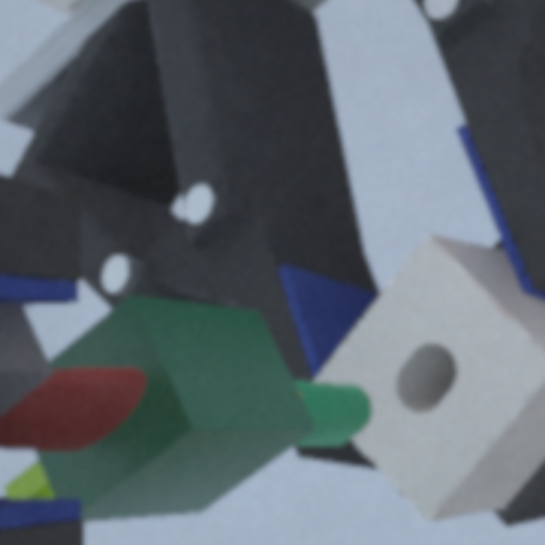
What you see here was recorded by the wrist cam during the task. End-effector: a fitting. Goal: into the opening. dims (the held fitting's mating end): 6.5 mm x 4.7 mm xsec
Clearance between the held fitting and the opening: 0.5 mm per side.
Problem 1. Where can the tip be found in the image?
(345, 415)
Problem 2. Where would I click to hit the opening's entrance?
(426, 378)
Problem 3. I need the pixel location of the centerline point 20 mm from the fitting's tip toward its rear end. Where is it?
(190, 412)
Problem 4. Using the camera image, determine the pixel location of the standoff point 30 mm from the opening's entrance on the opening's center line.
(226, 375)
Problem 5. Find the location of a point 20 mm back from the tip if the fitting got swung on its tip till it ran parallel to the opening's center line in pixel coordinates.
(198, 420)
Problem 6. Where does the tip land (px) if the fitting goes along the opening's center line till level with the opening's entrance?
(403, 413)
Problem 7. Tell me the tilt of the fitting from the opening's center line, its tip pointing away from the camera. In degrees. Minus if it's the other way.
-2
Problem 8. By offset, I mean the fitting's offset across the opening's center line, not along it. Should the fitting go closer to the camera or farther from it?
Closer
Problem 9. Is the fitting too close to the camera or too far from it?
Too far
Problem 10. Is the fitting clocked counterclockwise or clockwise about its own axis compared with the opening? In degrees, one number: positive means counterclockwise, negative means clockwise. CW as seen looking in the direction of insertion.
-16
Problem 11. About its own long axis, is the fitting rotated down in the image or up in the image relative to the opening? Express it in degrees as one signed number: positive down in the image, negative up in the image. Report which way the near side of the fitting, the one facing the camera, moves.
16
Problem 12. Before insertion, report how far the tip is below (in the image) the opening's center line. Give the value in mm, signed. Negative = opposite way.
3.5
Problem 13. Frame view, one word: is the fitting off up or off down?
down
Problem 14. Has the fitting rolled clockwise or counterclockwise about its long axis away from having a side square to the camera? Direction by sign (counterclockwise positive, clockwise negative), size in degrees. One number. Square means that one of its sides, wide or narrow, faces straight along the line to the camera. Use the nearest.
32
